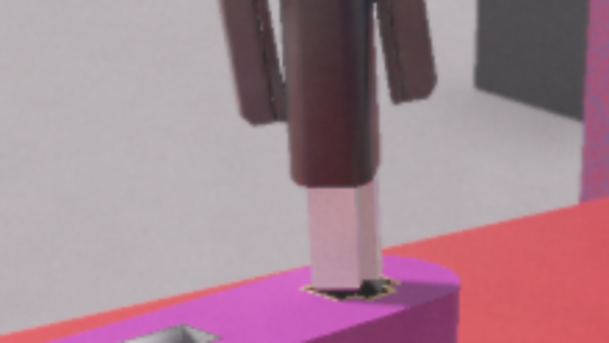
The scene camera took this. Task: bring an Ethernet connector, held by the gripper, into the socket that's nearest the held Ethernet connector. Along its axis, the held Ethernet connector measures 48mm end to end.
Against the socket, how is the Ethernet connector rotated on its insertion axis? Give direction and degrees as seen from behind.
Anticlockwise 35°
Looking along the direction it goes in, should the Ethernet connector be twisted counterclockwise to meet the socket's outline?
No.
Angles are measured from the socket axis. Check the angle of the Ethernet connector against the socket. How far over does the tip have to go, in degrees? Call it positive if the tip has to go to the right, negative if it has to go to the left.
-4°
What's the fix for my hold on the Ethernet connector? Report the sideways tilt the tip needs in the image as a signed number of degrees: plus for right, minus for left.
-4°
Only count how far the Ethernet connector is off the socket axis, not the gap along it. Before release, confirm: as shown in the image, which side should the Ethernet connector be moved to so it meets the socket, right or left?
Right
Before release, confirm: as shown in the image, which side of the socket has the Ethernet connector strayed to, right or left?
Left
